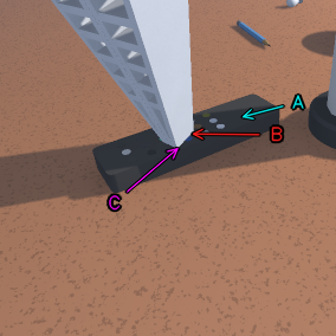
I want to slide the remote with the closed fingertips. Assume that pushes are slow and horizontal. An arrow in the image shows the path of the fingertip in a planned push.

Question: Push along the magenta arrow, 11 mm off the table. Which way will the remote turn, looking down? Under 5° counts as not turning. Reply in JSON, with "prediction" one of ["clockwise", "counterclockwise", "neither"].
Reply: {"prediction": "clockwise"}
